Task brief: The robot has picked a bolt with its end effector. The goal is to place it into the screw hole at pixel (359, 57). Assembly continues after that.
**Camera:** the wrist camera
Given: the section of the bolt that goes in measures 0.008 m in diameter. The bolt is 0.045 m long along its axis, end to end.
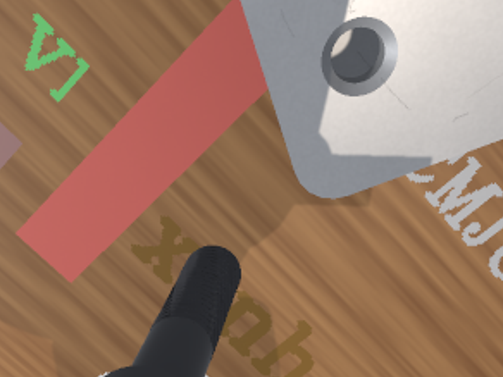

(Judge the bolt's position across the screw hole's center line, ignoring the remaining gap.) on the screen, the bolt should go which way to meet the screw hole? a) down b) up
b

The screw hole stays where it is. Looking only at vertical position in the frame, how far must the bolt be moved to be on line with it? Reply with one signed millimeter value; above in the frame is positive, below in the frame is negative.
+20 mm

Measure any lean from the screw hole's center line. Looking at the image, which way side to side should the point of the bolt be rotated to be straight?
Left

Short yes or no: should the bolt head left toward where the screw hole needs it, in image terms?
No
